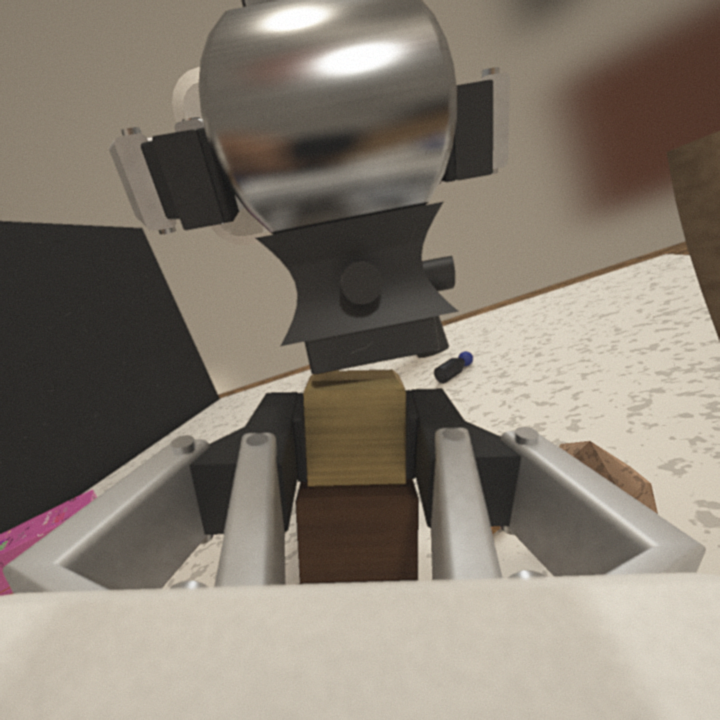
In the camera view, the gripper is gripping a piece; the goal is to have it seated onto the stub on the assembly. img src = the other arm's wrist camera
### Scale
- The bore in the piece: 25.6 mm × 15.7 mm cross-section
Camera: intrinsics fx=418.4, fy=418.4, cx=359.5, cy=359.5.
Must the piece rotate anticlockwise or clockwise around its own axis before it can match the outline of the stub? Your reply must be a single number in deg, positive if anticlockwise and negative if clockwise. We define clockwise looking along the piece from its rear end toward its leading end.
-2
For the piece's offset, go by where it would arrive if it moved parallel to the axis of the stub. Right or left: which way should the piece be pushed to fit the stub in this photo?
It should be pushed to the left.
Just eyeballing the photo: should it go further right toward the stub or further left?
It should go further left.
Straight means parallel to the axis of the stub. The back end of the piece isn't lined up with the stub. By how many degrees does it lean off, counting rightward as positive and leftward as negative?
-10°
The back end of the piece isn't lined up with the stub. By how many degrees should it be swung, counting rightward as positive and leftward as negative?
+10°
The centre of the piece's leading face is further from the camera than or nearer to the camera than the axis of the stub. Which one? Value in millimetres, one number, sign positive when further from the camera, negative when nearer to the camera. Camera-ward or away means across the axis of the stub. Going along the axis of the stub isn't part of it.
-1.3
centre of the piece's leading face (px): [372, 354]
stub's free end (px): [354, 374]
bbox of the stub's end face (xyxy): [312, 369, 396, 380]
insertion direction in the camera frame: [0.02, 0.98, 0.20]
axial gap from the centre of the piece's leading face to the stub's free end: 5.6 mm
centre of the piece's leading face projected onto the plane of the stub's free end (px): [372, 375]
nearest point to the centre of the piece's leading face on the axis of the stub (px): [353, 353]
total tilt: 10 degrees
